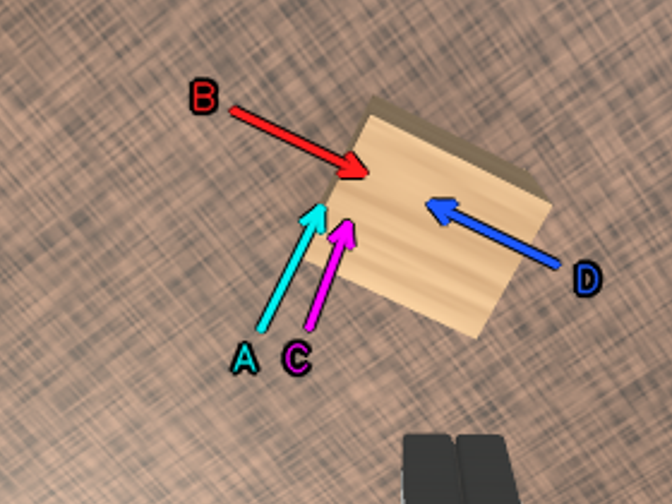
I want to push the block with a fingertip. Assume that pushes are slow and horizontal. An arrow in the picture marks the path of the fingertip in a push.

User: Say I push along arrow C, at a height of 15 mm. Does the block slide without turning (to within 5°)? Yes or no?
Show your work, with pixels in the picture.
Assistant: The push goes from (309, 327) to (347, 224).
In the picture, it goes mostly up.
The center of mass is at (422, 211).
The push's line passes left of the center of mass.
Pushing up, left of the center of mass, turns it clockwise.
Answer: No
